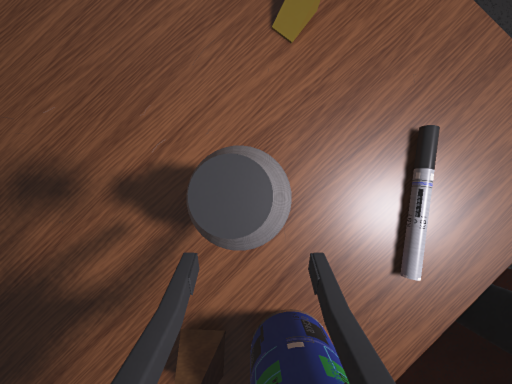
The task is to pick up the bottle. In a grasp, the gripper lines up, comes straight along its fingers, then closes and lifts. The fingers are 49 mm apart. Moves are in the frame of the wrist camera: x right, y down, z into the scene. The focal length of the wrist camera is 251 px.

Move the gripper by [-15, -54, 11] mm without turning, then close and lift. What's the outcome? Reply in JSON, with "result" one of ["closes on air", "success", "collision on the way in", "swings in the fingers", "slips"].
{"result": "success"}

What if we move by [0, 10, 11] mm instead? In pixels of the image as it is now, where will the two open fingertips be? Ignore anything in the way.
[203, 275] and [304, 275]

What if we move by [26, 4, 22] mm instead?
[257, 257] and [349, 257]

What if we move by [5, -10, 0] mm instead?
[209, 237] and [320, 237]

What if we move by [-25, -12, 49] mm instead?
[176, 221] and [253, 221]
